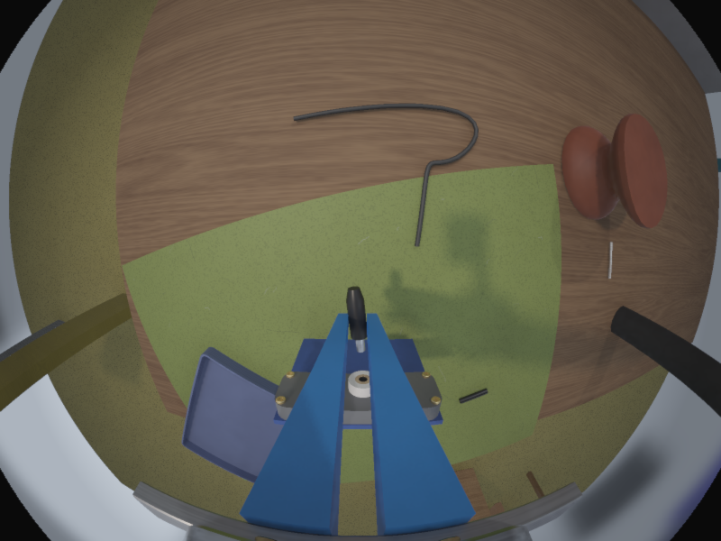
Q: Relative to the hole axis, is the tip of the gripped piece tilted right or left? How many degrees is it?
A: 6.2° right

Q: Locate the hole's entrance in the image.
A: (363, 379)

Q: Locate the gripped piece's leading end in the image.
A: (361, 351)

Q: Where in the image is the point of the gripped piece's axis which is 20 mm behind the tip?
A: (357, 322)

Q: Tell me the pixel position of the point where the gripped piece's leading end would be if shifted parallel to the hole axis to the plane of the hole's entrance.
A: (360, 380)

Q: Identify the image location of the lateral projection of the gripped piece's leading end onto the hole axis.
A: (363, 349)
